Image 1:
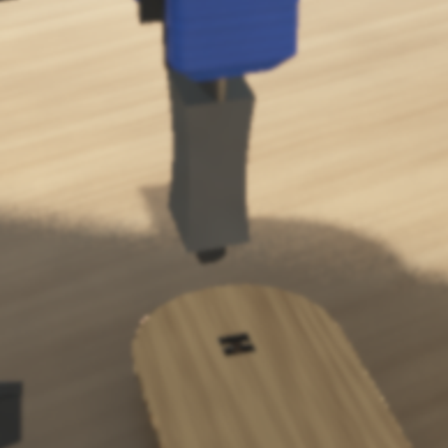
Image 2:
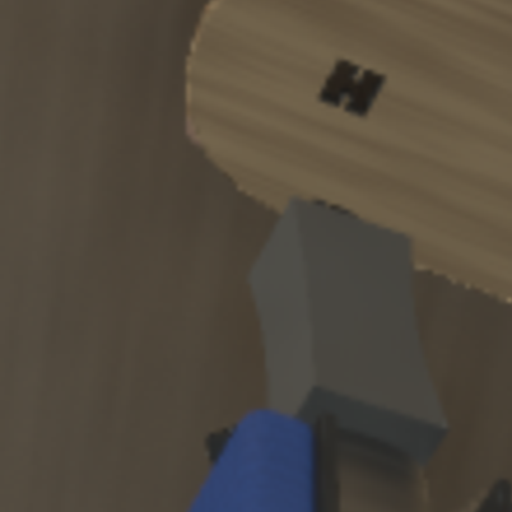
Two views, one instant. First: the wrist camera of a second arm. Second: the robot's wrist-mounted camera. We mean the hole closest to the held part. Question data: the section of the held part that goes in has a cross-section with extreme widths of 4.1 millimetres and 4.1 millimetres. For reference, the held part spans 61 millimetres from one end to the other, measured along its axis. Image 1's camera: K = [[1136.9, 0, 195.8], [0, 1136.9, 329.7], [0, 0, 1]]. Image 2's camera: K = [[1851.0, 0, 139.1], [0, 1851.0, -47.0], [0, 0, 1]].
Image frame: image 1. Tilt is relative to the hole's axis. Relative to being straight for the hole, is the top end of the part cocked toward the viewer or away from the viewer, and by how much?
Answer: Toward the viewer, 4°
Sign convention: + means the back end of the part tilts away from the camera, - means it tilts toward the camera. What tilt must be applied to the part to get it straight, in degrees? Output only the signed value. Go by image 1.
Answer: +4
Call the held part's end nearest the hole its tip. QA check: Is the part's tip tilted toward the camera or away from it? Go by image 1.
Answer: The tip is tilted 4° away from the camera.
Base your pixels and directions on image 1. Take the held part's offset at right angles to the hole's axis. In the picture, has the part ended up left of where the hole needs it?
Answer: Yes
